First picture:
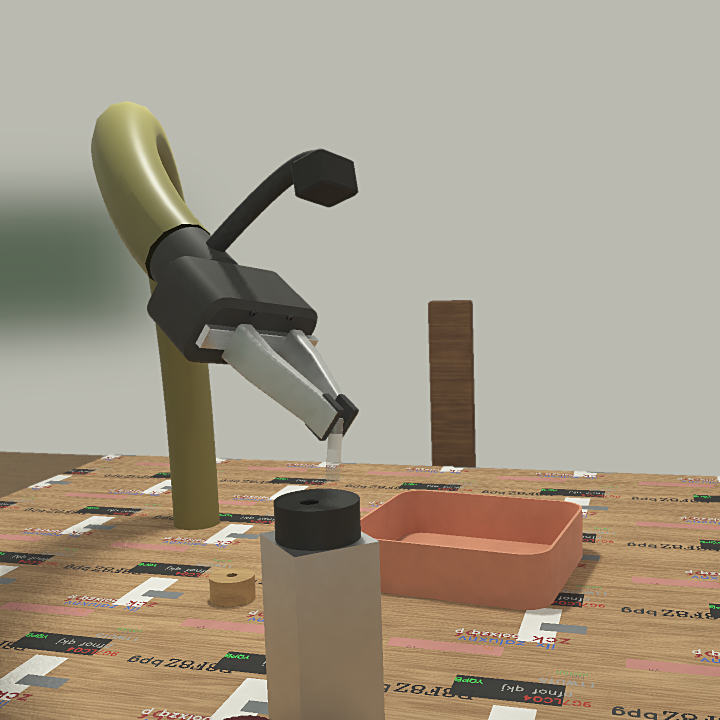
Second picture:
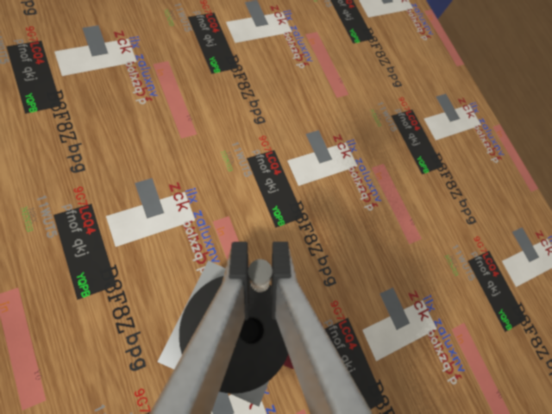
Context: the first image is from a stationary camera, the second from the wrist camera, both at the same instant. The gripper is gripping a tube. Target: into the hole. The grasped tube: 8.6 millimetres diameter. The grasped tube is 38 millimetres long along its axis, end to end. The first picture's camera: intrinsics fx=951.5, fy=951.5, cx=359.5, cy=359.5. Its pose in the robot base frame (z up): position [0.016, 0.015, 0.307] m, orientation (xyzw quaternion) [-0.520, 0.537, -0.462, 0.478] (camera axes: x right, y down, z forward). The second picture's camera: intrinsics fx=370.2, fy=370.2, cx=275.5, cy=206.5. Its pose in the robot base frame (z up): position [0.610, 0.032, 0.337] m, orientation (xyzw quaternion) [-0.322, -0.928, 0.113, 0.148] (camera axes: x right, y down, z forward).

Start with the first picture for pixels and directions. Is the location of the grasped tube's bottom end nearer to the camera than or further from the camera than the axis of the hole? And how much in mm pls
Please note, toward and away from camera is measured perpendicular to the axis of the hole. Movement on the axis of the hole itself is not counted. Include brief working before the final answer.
Leading end at (332, 480), hole at (309, 501)
Gap along the axis ≈ 16.5 mm
Pushed straight in, it lands at (333, 507)
Its miss has a component of 6.5 px nearer to the camera
Scale that way ≈ 0.43 px/mm
Offset = 6.5 / 0.43 = 15.1 mm
Answer: 15.1 mm nearer
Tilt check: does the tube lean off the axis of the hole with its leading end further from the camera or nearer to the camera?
nearer
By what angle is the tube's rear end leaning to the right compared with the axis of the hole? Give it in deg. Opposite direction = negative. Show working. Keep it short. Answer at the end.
Leading end at (332, 480)
30 mm back along its center line: (335, 430)
If it were straight, that would be at (330, 431)
The difference has a component of 5.2 px to the right
At about 1.67 px/mm, that's 5.2 / 1.67 = 3.1 mm
Its rear end leans asin(3.1 / 30) = 6° that way, so its leading end points to the left
Answer: +6
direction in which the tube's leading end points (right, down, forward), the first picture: [-0.06, 1.00, -0.01]
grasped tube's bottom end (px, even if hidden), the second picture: (260, 282)
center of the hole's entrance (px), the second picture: (251, 330)
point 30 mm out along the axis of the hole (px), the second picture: (262, 331)
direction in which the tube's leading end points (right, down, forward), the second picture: [-0.04, 0.30, 0.95]
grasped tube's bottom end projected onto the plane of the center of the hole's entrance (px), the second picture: (254, 286)
